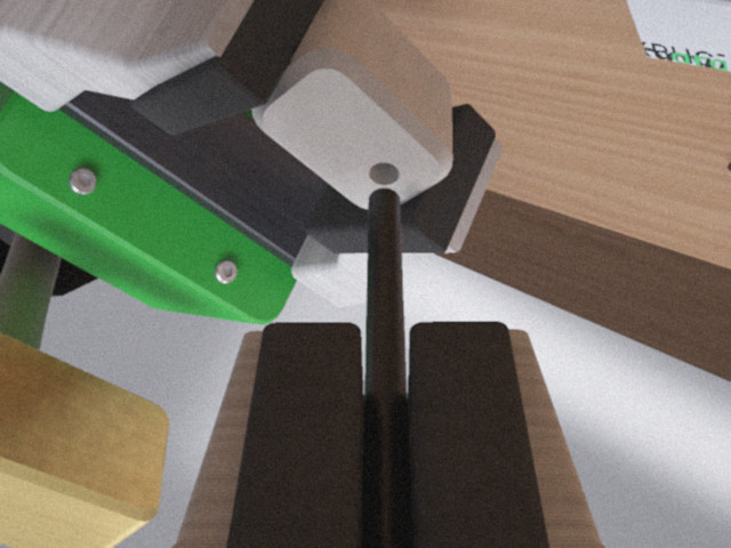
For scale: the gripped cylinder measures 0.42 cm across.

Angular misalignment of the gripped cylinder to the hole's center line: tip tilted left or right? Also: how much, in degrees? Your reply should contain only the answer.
2.5° left
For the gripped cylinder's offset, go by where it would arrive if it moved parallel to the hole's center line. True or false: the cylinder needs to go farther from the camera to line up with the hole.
True
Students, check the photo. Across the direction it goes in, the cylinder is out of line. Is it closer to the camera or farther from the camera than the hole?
Closer
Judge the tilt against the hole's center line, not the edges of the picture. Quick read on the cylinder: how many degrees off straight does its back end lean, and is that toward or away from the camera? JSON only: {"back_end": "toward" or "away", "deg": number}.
{"back_end": "toward", "deg": 9.5}
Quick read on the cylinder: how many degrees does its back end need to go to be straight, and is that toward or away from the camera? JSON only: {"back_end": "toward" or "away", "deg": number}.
{"back_end": "away", "deg": 9.5}
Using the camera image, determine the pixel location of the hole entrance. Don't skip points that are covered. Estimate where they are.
x=384, y=174
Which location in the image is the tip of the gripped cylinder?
x=384, y=200
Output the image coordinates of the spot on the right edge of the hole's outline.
x=399, y=175
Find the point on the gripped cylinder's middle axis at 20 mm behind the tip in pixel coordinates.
x=385, y=307
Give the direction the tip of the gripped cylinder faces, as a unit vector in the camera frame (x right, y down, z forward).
[0.01, -0.66, 0.75]
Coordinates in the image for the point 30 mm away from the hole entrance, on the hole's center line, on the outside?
x=372, y=344
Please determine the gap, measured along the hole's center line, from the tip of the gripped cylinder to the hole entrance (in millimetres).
11
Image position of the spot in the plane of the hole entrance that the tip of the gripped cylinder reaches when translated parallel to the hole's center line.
x=388, y=143
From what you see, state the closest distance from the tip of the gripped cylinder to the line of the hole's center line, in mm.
6
